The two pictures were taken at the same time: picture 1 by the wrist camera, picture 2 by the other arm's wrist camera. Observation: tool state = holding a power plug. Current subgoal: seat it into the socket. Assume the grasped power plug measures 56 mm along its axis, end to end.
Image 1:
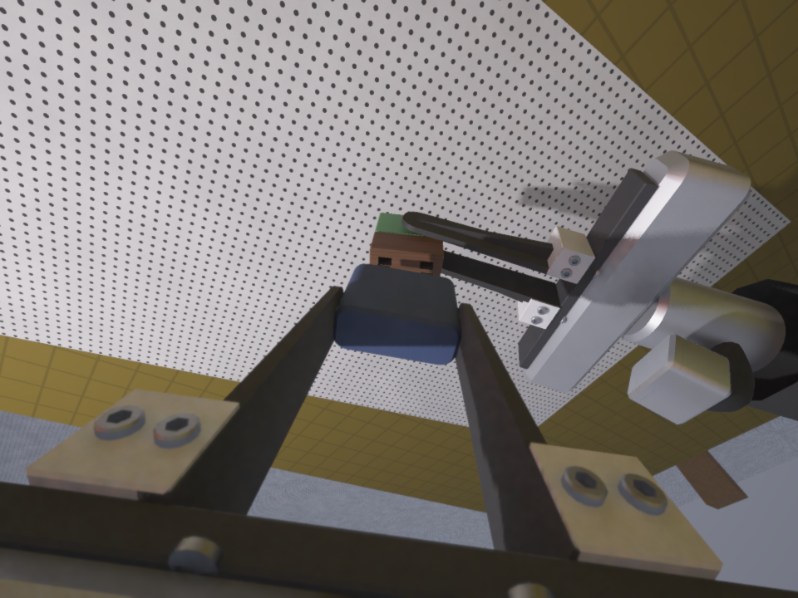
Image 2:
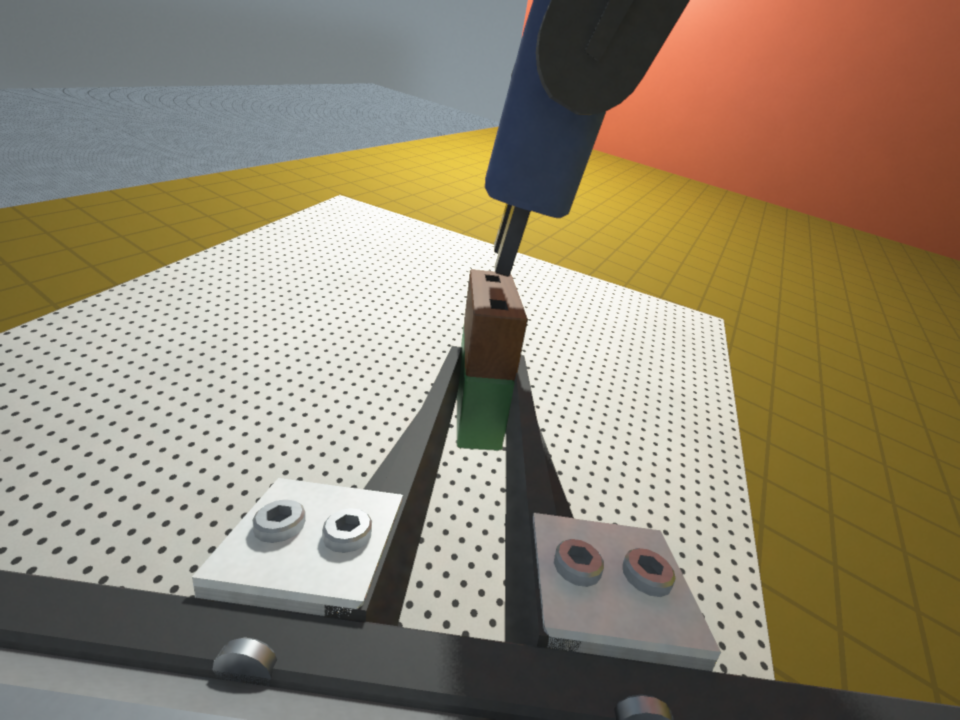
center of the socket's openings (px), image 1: (405, 263)
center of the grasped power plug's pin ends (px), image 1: (404, 272)
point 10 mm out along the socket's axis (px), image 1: (404, 274)
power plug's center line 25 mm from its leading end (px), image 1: (401, 296)
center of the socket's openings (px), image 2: (495, 290)
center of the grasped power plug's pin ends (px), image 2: (500, 261)
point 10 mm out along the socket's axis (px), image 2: (500, 256)
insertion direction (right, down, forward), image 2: [-0.13, 0.86, 0.49]
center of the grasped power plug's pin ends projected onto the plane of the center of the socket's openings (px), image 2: (495, 290)
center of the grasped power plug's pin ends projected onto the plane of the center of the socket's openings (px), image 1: (405, 263)
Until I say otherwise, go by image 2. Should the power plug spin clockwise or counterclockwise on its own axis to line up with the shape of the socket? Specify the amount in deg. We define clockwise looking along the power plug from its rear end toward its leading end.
4° counterclockwise
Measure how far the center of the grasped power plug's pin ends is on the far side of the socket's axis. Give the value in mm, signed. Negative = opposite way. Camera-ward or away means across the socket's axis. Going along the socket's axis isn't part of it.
0
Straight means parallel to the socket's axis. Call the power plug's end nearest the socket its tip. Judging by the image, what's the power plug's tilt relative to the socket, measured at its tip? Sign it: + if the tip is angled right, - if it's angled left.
-8°
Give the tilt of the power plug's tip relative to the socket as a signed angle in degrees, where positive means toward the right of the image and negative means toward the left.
-8°
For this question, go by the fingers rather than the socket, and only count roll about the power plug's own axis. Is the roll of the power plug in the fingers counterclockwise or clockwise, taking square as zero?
clockwise
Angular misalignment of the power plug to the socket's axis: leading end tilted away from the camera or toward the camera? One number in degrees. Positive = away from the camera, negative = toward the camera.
-2
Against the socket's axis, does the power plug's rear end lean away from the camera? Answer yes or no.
yes
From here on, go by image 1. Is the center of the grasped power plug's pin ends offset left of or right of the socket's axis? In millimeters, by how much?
0 mm
